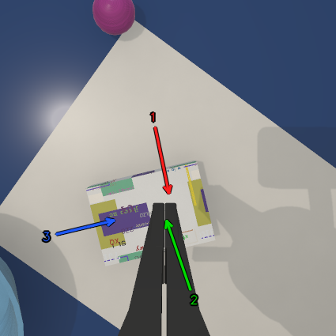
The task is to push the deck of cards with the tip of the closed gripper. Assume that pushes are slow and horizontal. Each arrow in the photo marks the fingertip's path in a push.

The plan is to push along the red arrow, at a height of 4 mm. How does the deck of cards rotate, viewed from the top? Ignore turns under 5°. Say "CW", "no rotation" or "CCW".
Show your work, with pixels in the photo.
The push goes from (155, 127) to (168, 192).
In the photo, it goes mostly down.
The center of mass is at (151, 211).
The push's line passes right of the center of mass.
Pushing down, right of the center of mass, turns it clockwise.
Answer: CW
